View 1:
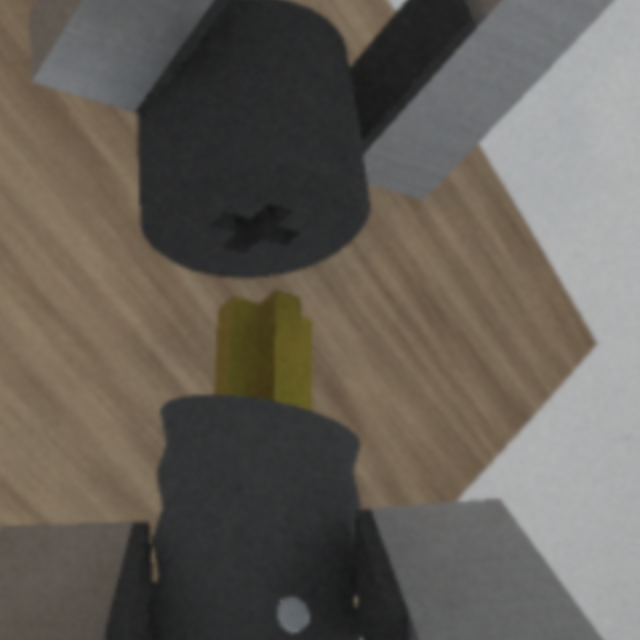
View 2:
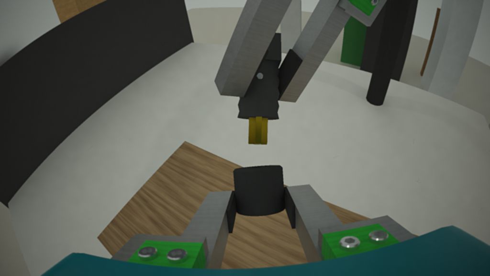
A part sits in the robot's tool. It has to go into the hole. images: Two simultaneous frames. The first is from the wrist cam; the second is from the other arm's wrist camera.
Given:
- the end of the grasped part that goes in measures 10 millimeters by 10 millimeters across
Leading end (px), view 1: (265, 313)
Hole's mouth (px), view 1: (256, 229)
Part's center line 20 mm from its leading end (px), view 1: (261, 483)
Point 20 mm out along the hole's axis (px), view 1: (269, 388)
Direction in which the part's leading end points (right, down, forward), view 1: [0.05, -0.81, 0.58]
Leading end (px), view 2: (257, 144)
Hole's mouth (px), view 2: (257, 167)
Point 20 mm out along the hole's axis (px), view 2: (254, 130)
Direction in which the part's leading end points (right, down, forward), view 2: [-0.03, 1.00, -0.07]
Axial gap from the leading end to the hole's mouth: 12 mm
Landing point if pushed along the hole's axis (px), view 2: (259, 167)
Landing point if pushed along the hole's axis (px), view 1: (256, 218)

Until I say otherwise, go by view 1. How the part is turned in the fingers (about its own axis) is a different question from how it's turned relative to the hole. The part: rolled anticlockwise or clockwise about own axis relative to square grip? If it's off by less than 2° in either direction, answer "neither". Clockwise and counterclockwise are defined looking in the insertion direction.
Clockwise

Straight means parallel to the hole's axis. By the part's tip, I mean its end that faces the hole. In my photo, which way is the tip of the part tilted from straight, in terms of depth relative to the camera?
Away from the camera

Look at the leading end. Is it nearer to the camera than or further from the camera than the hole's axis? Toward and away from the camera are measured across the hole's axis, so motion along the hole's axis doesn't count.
Nearer

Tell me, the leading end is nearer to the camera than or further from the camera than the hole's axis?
Nearer
